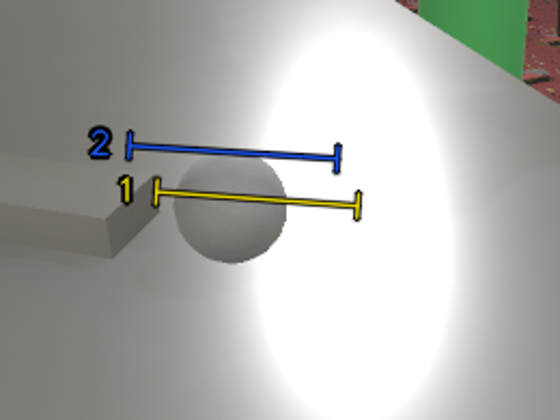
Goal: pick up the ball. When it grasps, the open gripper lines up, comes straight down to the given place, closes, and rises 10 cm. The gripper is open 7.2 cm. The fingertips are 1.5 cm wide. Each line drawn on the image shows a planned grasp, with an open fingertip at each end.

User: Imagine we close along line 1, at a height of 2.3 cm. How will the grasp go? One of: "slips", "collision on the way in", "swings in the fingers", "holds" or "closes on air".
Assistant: holds
